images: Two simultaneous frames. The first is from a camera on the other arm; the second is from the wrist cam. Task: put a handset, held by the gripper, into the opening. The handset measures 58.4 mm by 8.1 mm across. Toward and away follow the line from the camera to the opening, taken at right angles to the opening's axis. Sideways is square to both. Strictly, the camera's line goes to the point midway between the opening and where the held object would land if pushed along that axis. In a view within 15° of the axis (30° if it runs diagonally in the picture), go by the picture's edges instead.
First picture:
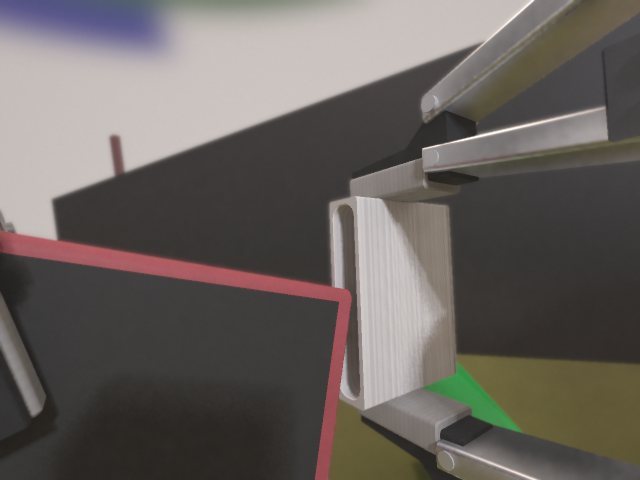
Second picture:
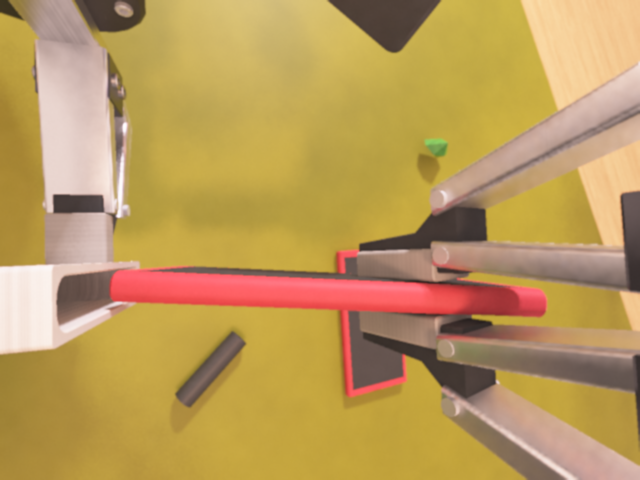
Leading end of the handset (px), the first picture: (333, 386)
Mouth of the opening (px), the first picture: (345, 300)
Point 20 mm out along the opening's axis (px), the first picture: (290, 307)
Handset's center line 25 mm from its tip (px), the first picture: (255, 387)
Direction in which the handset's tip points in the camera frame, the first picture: [0.85, 0.21, 0.48]
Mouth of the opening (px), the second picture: (111, 289)
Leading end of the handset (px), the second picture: (155, 279)
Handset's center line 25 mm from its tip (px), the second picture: (231, 282)
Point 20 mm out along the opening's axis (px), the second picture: (194, 284)
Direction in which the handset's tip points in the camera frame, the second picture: [-1.00, -0.05, -0.08]
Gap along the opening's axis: 6 mm
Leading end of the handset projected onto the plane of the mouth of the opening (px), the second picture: (134, 280)
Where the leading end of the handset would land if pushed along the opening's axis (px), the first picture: (349, 381)
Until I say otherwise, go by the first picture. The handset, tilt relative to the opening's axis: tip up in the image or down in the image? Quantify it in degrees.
13° down
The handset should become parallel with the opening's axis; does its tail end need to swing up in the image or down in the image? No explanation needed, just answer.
Down
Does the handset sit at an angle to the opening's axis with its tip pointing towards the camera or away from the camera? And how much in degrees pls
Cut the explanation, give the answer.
1° towards
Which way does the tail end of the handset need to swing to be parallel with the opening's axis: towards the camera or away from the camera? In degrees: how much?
1° towards
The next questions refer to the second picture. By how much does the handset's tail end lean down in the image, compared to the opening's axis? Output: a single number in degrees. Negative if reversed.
6
